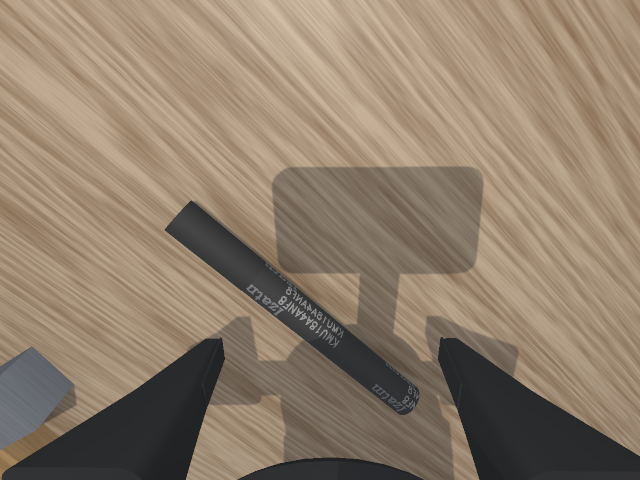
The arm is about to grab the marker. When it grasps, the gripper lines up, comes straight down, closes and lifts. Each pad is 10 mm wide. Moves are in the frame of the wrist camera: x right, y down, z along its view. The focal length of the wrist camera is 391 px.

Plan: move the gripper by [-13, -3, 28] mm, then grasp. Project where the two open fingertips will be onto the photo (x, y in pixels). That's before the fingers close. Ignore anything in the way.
[211, 324] and [391, 323]

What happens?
It slips out of the fingers as they lift.
